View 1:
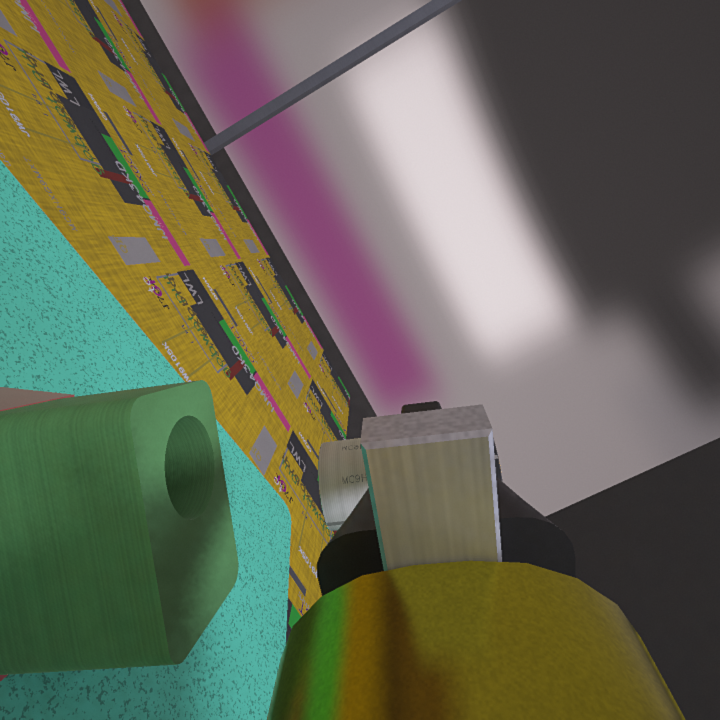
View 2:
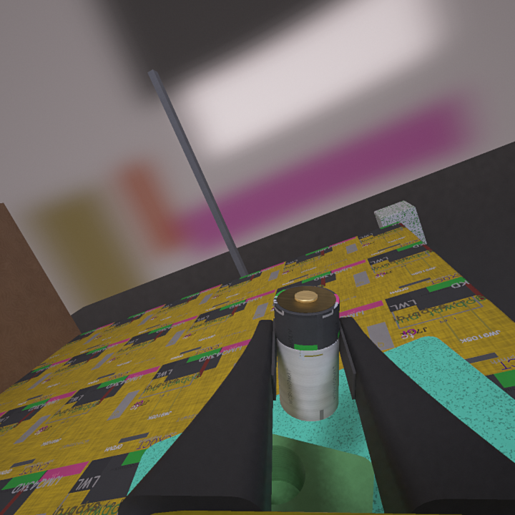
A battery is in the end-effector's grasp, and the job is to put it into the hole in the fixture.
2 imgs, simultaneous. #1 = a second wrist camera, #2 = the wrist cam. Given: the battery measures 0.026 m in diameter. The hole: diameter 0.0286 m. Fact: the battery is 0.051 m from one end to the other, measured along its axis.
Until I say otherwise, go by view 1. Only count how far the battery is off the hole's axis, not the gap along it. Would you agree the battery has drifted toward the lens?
No

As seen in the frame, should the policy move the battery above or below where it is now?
Above

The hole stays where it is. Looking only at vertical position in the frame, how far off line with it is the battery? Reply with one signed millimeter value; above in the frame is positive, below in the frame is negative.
-10 mm

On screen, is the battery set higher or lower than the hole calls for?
lower
